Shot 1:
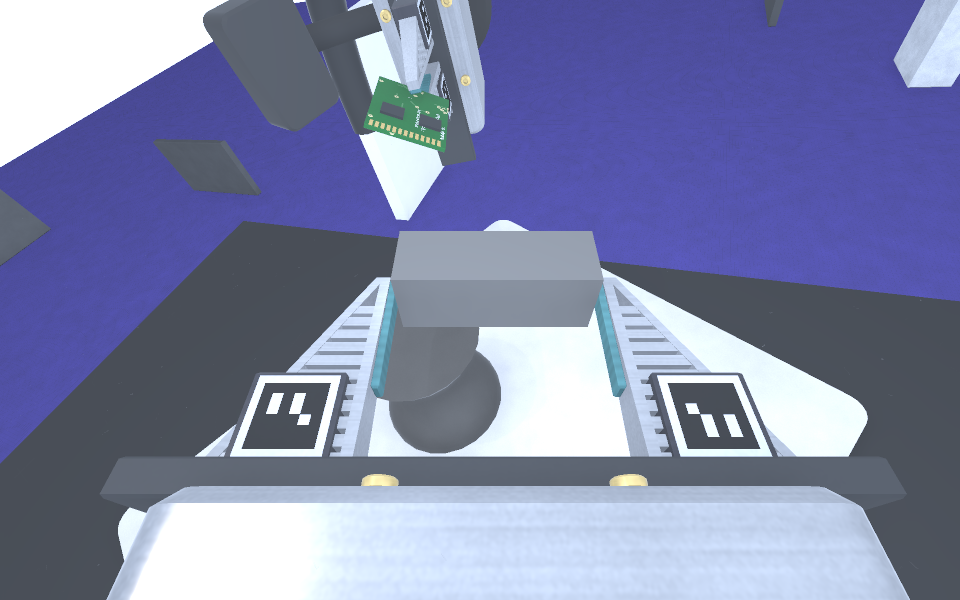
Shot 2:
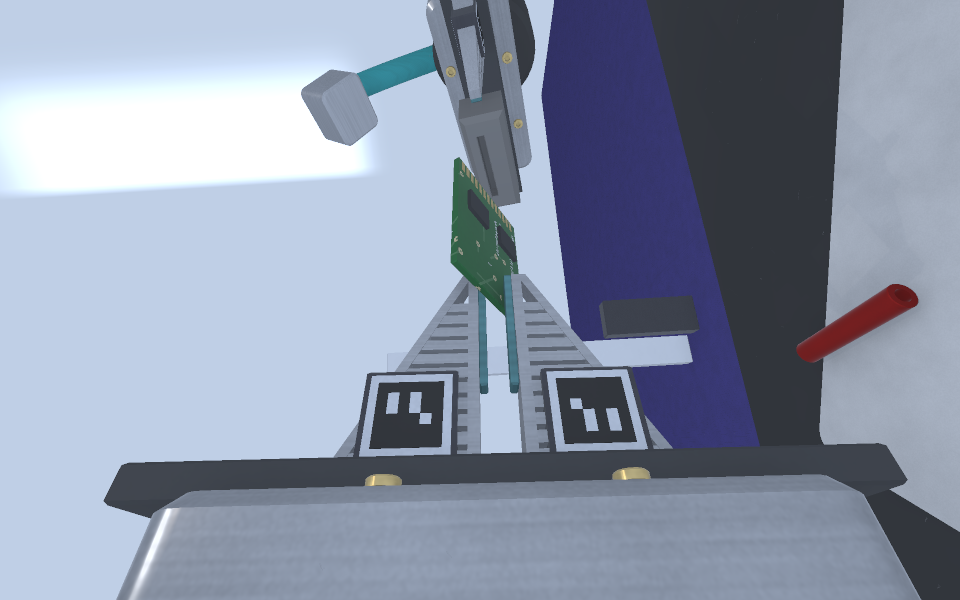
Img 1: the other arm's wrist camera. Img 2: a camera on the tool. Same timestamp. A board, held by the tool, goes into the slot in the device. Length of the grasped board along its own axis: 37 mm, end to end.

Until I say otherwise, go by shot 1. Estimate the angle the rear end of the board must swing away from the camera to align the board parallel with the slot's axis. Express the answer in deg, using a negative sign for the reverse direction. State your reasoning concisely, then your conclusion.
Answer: Leading end at (405, 138)
30 mm back along its center line: (413, 98)
If it were straight, that would be at (414, 97)
The difference has a component of 1.0 px away from the camera
At about 2.52 px/mm, that's 1.0 / 2.52 = 0.4 mm
Its rear end leans asin(0.4 / 30) = 1° that way, so its leading end points towards the camera
So: -1

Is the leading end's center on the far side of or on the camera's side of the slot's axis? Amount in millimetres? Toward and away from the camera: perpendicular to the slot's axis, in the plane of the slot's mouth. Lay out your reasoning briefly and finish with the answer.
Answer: Shot 1: leading end at (405, 138), slot at (494, 246)
Shot 2: leading end at (486, 196), slot at (488, 168)
Let g be the gap along the axis, d the offset away from shot 1's camera, and s the offset to the right in shot 1
s ≈ -29.2 mm
In shot 1 it looks 38.0 mm out along the axis: 0.7 g - 0.7 d - 0.14 s = 38.0
In shot 2 it looks -0.9 mm across the axis (right is positive): 0.94 d + 0.33 s = -0.9
Solving: g = 57.7 mm, d = 9.3 mm
So: 9.3 mm to the far side

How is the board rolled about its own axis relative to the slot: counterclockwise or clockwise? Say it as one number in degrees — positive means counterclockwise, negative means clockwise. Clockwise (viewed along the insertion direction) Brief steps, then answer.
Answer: Across its leading end, its midline runs from (363, 125) to (444, 151)
Matched to the slot, that would run from (364, 139) to (446, 138)
So it's rolled about 20° counterclockwise
So: 20

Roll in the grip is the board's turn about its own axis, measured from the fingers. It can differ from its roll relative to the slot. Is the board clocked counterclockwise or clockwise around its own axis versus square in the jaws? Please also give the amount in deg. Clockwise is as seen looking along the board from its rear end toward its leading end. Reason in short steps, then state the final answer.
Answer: Across its leading end, its midline runs from (363, 125) to (444, 151)
Square in the fingers, that would run from (367, 146) to (444, 130)
So it's rolled about 32° counterclockwise
So: 32° counterclockwise

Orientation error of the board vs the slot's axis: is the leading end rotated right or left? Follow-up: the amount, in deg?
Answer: 1° right
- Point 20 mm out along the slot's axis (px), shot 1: (493, 196)
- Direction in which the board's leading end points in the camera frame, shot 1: [0.02, 0.78, -0.63]
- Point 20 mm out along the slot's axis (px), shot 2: (489, 198)
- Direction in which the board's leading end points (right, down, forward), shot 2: [-0.03, -0.78, 0.63]
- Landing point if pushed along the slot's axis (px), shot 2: (482, 96)
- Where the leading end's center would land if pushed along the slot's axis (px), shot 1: (378, 258)
